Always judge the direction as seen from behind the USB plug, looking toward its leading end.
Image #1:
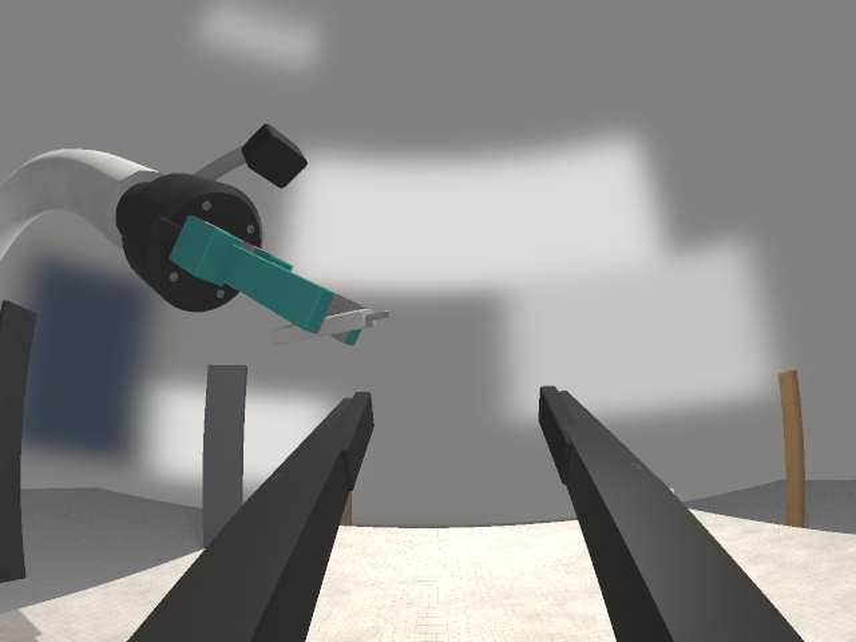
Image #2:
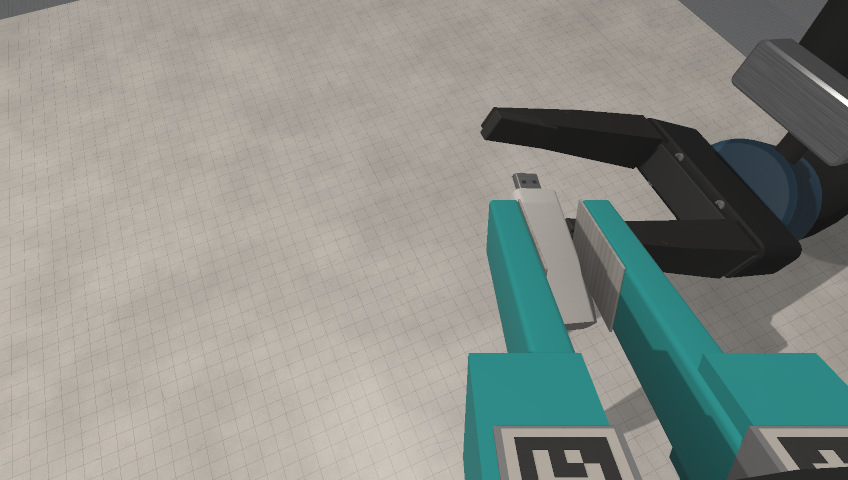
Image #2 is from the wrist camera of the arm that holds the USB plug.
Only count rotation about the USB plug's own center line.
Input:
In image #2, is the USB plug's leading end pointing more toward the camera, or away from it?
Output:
Away
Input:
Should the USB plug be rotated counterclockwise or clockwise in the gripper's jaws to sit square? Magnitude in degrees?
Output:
Counterclockwise, 19°
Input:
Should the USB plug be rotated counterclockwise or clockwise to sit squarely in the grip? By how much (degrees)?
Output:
Counterclockwise, 19°
